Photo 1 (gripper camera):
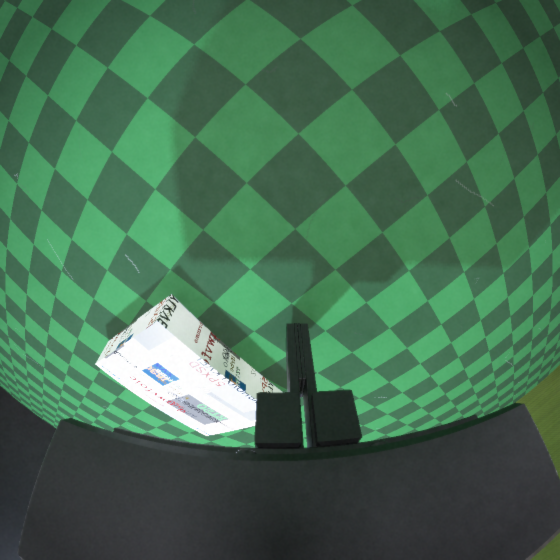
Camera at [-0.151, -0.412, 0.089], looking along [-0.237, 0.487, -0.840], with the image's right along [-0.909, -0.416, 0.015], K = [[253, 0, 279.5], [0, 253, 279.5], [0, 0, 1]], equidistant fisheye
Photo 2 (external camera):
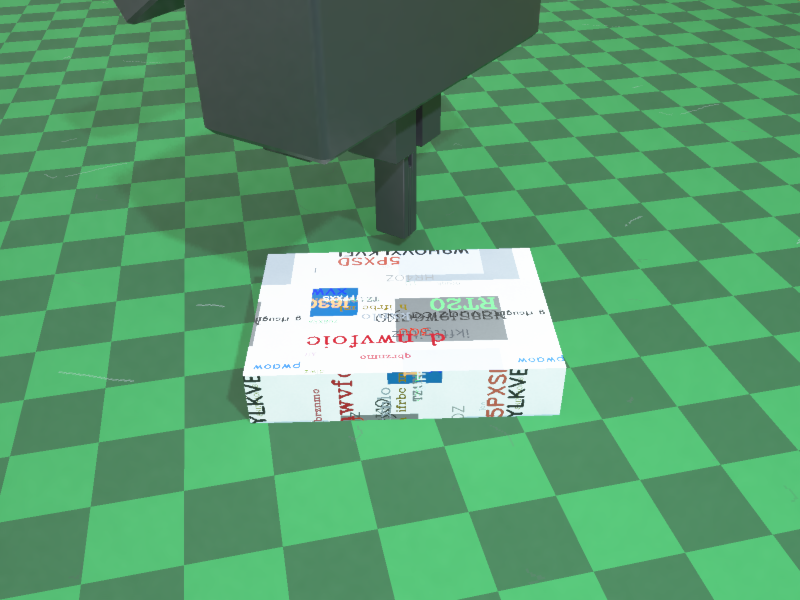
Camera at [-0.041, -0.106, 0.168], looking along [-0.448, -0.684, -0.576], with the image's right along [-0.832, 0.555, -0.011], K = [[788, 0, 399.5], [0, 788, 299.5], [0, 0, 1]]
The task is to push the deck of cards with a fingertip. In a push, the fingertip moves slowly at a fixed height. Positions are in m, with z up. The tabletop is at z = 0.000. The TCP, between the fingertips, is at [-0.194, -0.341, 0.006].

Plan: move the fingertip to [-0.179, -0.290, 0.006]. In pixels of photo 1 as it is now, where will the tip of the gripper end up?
[233, 381]

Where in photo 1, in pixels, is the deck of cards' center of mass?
[190, 383]

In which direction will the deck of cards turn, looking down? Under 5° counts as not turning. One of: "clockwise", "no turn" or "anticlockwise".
clockwise

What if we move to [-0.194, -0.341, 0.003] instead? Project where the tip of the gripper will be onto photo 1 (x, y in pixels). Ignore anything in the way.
[295, 330]

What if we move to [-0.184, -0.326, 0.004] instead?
[264, 345]

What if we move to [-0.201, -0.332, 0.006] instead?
[300, 348]

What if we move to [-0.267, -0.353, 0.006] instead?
[418, 350]
